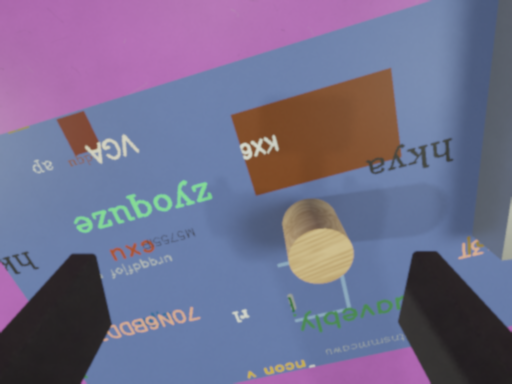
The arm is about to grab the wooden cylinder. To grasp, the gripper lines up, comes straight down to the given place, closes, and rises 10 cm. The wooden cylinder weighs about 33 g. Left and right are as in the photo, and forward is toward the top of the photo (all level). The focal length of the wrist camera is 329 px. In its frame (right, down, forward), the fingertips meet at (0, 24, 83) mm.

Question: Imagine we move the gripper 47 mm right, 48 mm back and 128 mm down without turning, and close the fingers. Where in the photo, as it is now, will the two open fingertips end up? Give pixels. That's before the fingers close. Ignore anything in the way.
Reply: (268, 219) and (380, 218)

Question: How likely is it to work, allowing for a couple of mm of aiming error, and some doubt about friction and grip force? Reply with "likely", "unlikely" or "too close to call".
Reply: likely
